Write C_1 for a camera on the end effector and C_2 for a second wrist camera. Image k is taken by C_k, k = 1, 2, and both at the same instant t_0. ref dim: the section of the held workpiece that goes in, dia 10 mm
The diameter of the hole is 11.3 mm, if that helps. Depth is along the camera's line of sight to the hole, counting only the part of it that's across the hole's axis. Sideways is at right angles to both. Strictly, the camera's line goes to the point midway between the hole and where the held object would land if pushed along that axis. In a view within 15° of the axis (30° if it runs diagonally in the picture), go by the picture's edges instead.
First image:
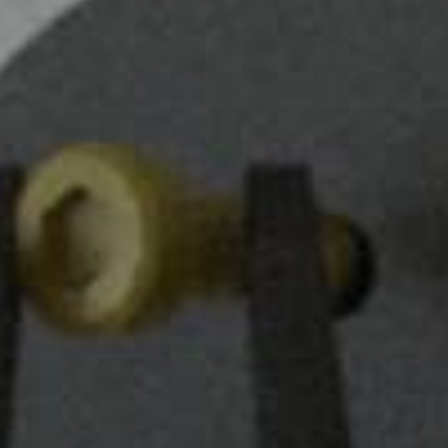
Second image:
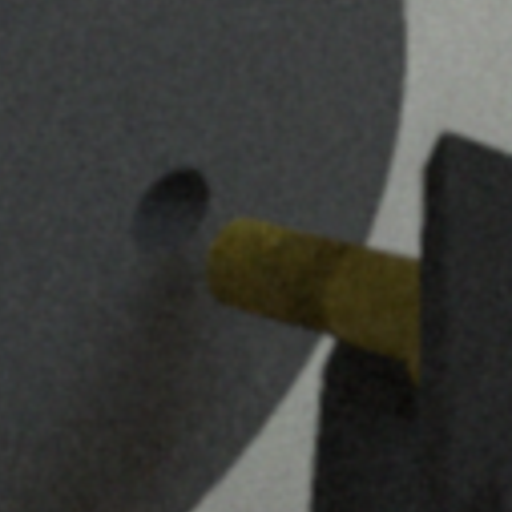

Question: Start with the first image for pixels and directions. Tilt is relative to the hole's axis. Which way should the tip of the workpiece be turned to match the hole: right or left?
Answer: Left
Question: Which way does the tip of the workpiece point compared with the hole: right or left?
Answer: Right
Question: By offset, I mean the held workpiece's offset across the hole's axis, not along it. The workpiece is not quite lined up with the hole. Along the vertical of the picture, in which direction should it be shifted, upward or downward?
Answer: Downward
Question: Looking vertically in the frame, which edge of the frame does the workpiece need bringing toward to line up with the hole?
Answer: The bottom edge
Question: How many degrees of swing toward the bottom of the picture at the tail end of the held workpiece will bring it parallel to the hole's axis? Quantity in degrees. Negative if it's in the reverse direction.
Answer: 0
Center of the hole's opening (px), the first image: (326, 266)
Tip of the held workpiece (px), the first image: (312, 251)
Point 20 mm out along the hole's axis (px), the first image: (292, 263)
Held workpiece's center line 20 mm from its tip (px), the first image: (212, 245)
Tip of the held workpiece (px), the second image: (236, 262)
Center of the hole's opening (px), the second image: (171, 212)
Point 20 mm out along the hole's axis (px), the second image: (275, 296)
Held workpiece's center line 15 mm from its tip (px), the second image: (325, 285)
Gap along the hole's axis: 12 mm
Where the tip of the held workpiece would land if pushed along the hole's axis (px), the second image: (178, 215)
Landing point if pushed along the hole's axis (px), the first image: (331, 253)
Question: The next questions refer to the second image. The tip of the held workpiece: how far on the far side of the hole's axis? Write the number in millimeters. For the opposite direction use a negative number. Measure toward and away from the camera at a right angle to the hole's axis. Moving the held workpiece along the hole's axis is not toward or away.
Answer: 1
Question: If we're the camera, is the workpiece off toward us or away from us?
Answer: away from us
